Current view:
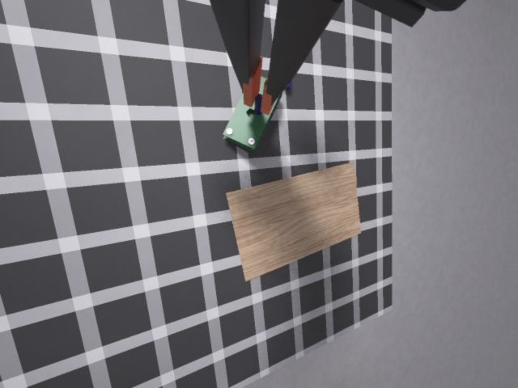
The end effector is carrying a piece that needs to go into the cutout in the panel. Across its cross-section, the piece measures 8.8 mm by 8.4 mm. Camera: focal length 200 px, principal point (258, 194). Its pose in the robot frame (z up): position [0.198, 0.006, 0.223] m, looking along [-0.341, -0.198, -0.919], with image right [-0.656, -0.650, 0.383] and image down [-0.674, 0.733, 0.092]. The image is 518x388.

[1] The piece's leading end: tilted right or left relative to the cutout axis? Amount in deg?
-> Left, 1°

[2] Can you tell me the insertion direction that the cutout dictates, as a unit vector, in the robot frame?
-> [-0.37, -0.12, -0.92]

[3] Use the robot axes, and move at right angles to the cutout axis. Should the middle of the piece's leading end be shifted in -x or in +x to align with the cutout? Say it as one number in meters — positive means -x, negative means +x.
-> -0.0051

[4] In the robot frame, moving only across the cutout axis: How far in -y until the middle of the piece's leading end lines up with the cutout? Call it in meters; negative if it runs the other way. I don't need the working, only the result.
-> -0.0056

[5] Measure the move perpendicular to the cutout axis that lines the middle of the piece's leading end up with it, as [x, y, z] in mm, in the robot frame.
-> [5.1, 5.6, -2.8]

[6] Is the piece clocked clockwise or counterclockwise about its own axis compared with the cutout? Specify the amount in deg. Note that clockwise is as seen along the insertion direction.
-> Hard to tell from this view: probably between 3° clockwise and 26° counterclockwise. A closer look or another angle would help.

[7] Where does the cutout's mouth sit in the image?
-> (250, 112)

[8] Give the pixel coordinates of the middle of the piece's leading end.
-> (258, 111)

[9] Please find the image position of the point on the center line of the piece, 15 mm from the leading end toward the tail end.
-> (259, 104)

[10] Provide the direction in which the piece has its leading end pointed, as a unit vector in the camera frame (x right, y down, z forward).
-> [-0.05, 0.06, 1.00]

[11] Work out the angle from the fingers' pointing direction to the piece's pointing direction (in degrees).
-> 0°

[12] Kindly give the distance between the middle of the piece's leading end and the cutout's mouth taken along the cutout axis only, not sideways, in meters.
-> 0.0024 m

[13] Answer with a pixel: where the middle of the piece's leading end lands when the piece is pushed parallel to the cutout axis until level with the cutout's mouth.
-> (258, 112)
